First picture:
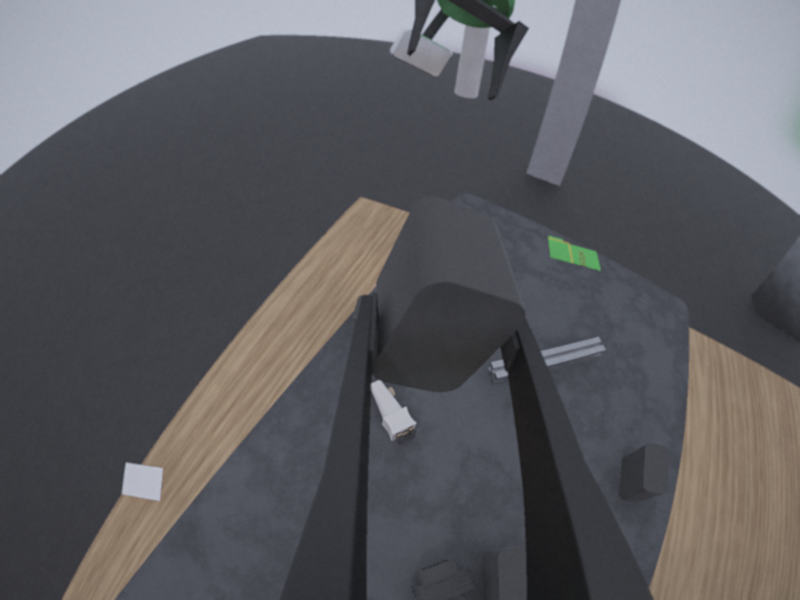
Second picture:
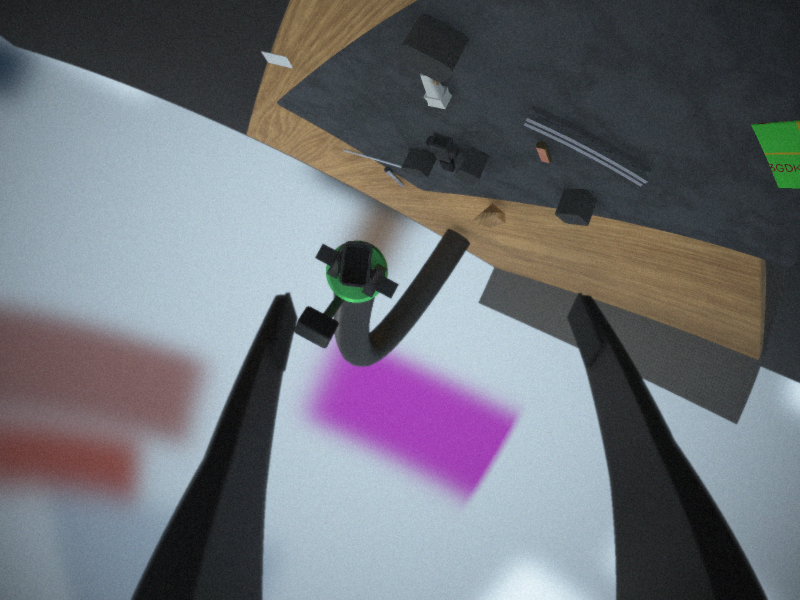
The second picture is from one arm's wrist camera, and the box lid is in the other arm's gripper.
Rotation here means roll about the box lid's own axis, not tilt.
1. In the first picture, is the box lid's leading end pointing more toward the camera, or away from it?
Away
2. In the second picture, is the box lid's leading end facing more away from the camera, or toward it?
Toward
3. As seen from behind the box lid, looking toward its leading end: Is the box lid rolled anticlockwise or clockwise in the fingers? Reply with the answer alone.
Clockwise
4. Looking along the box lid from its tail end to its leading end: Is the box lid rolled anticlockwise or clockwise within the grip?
Clockwise
